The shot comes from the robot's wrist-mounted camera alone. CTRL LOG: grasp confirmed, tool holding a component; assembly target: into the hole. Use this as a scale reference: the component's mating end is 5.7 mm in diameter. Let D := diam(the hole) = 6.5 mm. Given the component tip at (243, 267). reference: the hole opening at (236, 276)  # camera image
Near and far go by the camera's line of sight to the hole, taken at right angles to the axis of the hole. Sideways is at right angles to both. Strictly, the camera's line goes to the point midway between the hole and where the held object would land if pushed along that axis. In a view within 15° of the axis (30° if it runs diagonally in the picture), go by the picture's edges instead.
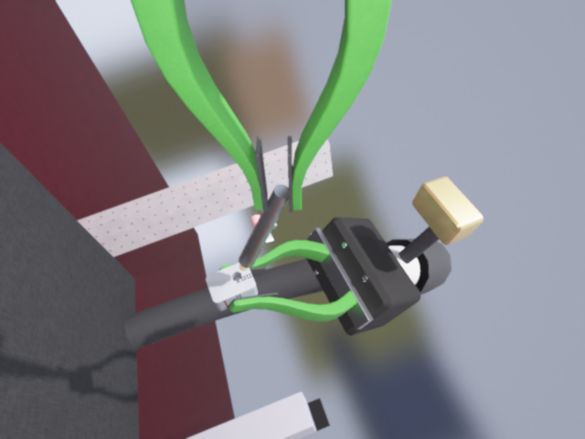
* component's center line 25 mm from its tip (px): (252, 249)
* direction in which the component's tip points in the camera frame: [-0.31, 0.50, 0.81]
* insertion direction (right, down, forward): [0.03, 0.52, 0.85]
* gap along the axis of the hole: 13.7 mm
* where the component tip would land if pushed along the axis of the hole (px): (245, 276)
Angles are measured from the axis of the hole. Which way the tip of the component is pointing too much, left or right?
It points too much to the left.
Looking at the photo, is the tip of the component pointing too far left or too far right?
It's pointing too far left.
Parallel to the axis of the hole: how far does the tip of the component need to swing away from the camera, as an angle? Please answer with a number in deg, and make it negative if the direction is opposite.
-7
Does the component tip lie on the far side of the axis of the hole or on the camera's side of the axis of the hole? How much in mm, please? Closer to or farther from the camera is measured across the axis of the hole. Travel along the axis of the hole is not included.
2.4 mm to the camera's side
